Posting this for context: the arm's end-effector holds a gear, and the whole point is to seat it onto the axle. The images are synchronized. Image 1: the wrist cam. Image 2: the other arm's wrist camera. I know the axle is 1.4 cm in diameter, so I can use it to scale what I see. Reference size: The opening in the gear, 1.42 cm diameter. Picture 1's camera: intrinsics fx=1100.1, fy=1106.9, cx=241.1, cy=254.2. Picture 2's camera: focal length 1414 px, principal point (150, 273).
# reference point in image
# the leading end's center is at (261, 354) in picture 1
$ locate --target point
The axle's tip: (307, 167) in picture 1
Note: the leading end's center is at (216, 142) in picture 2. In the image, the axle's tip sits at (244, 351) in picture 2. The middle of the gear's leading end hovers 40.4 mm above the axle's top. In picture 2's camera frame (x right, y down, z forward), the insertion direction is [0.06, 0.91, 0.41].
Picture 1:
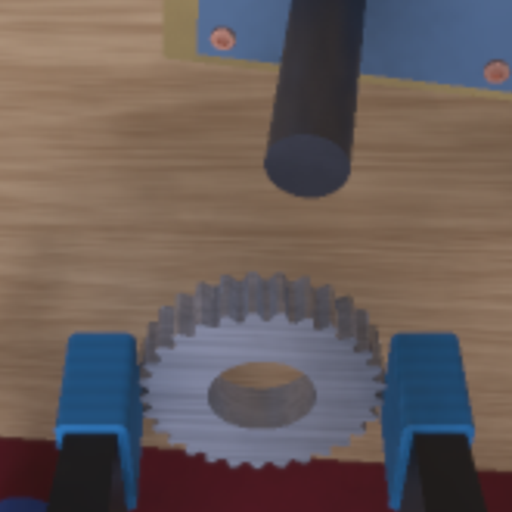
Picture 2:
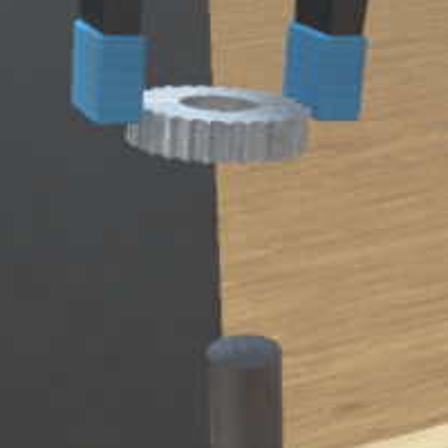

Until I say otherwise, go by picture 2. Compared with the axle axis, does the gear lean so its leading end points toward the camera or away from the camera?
toward
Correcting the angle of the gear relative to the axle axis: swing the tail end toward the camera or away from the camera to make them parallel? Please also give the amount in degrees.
toward, 6°
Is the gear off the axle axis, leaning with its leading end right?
no
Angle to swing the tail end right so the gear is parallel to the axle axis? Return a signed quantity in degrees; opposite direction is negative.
-6
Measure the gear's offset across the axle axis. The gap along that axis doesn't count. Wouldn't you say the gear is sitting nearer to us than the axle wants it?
No
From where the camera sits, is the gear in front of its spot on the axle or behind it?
behind
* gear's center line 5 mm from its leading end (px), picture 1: (261, 384)
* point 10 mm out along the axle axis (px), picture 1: (301, 212)
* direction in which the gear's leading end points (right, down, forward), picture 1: [0.00, -0.70, 0.71]
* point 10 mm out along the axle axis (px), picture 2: (242, 302)
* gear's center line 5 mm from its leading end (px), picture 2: (218, 114)
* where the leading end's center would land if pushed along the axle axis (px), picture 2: (224, 345)
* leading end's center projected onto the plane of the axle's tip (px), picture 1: (291, 149)
